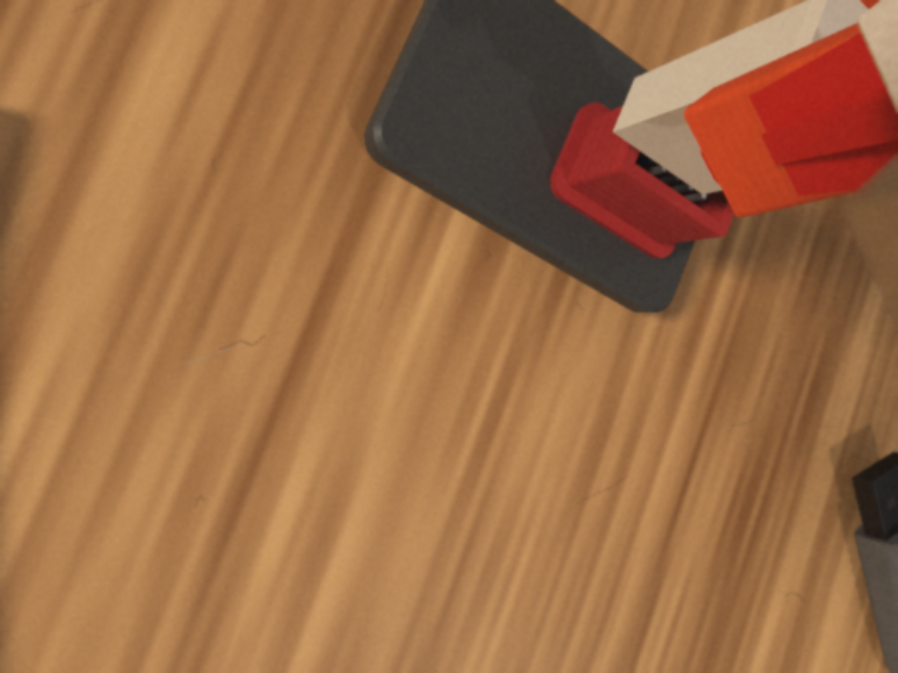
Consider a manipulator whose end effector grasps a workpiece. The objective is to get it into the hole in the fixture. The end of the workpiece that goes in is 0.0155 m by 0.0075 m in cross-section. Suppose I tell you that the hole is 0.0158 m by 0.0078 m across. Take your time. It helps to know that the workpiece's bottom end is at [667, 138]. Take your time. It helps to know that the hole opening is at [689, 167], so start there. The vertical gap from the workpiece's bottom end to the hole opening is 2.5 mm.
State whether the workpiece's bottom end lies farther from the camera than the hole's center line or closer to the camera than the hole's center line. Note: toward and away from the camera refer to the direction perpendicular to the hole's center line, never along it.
closer
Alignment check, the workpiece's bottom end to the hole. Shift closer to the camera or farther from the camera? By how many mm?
farther, 4.6 mm
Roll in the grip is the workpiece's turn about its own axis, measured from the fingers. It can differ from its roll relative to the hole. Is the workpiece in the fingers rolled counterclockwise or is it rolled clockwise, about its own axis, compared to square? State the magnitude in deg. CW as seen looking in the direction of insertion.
counterclockwise, 31 degrees
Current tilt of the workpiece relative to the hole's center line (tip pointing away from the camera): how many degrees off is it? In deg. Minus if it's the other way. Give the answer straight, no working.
0
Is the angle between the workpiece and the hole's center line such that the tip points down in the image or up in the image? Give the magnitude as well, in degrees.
0 degrees
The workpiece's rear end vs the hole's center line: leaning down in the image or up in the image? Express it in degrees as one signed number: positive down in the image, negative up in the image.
0
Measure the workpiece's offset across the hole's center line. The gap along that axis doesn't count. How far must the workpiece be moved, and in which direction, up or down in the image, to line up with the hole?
4.3 mm down
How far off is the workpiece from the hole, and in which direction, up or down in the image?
4.3 mm up
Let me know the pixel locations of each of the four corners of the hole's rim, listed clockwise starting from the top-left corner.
[656, 110], [739, 171], [720, 221], [634, 163]
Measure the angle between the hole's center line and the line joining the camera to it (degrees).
42 degrees
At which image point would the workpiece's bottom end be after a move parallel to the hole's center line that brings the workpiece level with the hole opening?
[654, 142]
